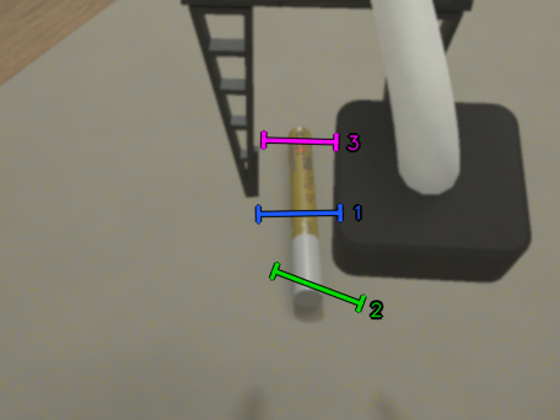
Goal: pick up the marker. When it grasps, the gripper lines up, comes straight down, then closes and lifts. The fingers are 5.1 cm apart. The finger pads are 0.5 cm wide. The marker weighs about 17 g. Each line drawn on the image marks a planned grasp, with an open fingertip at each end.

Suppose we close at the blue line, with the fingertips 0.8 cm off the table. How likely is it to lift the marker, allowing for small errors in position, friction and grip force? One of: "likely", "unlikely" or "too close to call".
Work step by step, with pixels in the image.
Open fingertips: (258, 214) and (340, 212)
Way in: clear.
The fingers overlap it by 0.8 cm from their tips.
Width at the pads: 1.5 cm
Once gripped, the pads press on it about 5° from head-on.
Weight: about 17 g
Center of mass: (303, 207), 0.5 cm horizontally from the middle of where it's gripped
The pads can hold that.
Answer: likely
